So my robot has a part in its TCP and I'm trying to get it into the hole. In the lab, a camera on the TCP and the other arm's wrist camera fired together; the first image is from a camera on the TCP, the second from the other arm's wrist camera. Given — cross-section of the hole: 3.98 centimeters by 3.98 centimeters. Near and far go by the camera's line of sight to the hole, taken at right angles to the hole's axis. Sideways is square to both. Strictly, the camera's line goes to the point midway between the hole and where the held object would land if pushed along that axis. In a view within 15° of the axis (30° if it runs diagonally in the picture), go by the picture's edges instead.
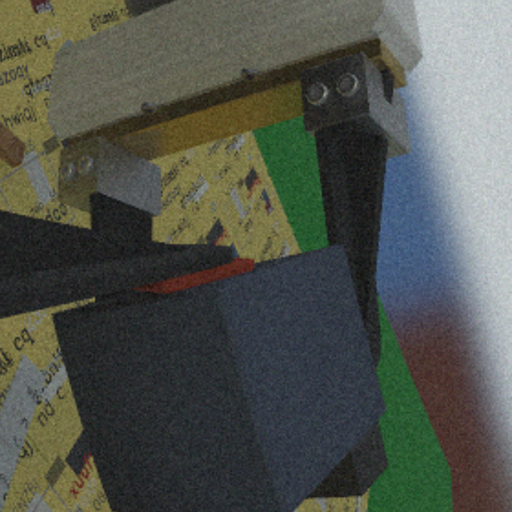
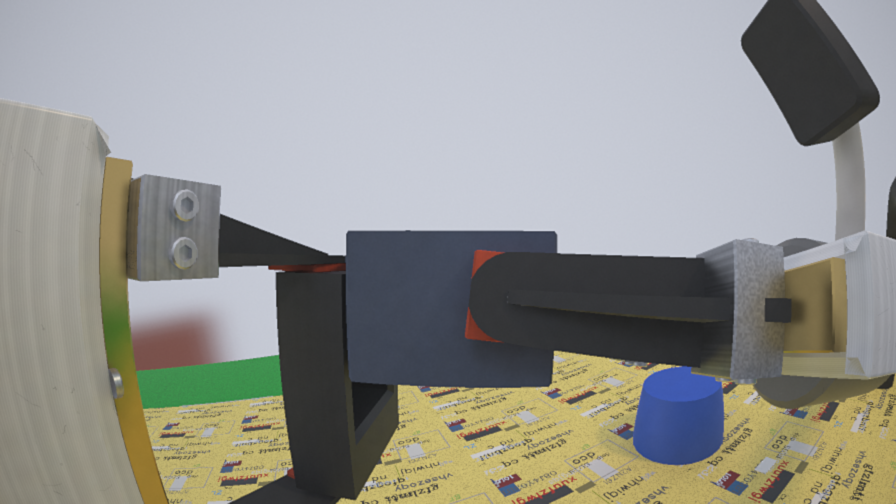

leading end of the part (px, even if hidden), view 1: (289, 340)
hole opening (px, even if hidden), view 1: (229, 391)
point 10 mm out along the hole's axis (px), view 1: (206, 402)
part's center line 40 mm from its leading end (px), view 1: (188, 395)
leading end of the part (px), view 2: (366, 298)
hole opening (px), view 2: (375, 354)
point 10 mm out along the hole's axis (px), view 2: (405, 356)
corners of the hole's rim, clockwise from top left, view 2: (351, 300), (390, 287), (392, 390), (357, 437)
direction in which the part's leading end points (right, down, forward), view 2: [-1.00, -0.01, 0.07]
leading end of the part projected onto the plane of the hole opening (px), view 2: (363, 297)
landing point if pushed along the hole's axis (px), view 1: (291, 339)
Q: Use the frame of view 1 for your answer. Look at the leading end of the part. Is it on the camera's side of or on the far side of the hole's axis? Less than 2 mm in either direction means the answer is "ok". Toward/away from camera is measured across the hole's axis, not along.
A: camera's side
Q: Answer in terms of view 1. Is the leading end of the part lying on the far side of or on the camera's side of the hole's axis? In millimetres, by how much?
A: camera's side, 21.6 mm
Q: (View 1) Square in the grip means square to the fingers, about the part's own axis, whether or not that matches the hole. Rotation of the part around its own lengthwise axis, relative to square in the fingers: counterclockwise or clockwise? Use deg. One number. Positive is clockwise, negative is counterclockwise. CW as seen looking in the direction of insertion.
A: -12.5
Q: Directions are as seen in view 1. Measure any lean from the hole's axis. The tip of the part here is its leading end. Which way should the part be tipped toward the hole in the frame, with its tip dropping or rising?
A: dropping
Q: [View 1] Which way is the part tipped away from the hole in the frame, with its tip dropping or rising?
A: rising
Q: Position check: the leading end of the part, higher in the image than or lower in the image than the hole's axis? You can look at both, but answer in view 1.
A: higher
